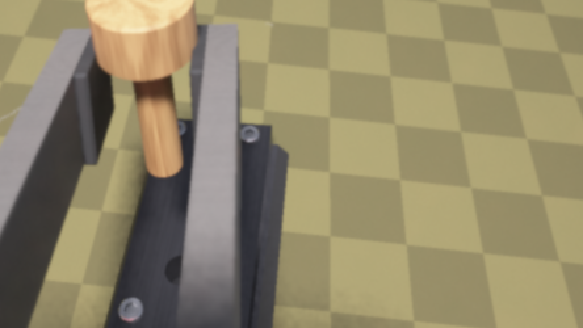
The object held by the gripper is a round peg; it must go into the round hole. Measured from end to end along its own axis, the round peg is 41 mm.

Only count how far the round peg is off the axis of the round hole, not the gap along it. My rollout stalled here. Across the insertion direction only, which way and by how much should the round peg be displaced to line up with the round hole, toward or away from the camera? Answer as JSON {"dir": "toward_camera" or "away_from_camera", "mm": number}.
{"dir": "away_from_camera", "mm": 1}

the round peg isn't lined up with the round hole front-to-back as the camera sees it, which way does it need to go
back, away from the camera

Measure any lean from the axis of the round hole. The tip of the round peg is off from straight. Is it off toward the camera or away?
toward

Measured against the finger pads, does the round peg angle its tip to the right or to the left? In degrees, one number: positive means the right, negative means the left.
0.2

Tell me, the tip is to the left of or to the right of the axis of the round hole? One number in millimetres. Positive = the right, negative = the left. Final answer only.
0
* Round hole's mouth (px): (180, 269)
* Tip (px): (164, 162)
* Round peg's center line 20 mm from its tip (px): (153, 88)
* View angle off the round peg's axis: 40.2°
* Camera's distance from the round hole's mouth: 18.3 cm
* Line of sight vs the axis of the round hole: 30.8°
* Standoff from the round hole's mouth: 40 mm
